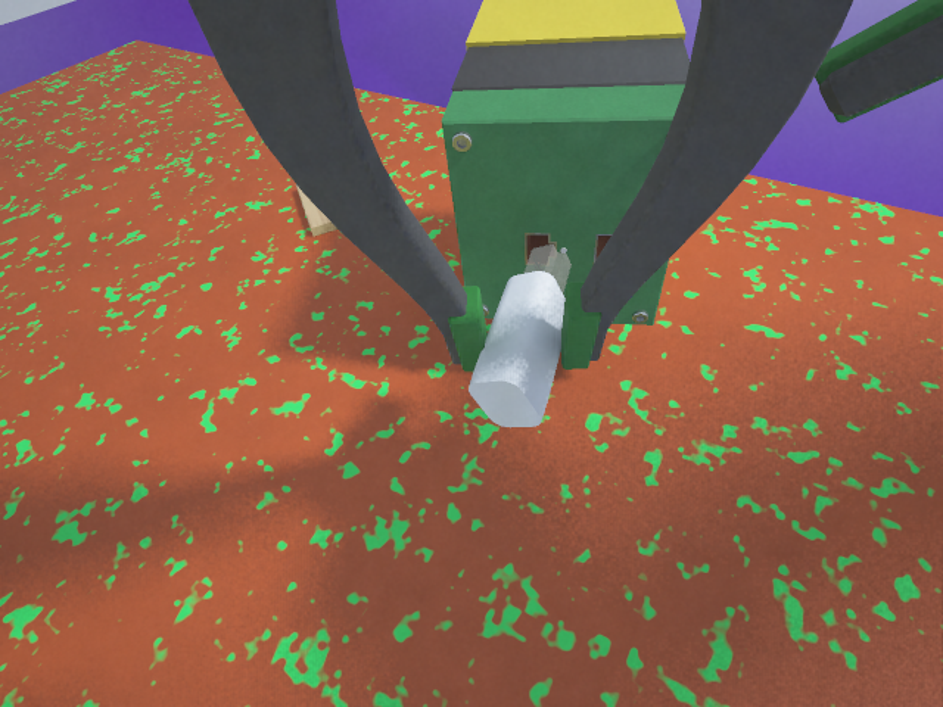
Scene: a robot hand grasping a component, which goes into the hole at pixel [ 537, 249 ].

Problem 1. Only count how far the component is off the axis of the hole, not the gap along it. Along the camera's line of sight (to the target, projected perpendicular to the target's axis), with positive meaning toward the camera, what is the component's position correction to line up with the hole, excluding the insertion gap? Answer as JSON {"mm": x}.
{"mm": -9.9}
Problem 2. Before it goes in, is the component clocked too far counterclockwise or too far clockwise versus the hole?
counterclockwise
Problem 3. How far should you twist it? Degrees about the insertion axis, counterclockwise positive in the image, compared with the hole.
-24
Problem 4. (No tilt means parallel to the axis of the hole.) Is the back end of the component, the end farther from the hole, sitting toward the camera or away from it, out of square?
Away from it
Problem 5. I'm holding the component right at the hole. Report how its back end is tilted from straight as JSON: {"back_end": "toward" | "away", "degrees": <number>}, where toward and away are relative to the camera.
{"back_end": "away", "degrees": 2}
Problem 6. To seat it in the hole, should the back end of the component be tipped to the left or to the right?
right
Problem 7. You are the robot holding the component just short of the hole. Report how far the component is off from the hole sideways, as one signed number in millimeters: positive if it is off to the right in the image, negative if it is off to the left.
+4.5 mm
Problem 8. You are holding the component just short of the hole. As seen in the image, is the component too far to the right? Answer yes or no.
Yes
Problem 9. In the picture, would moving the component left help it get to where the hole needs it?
Yes
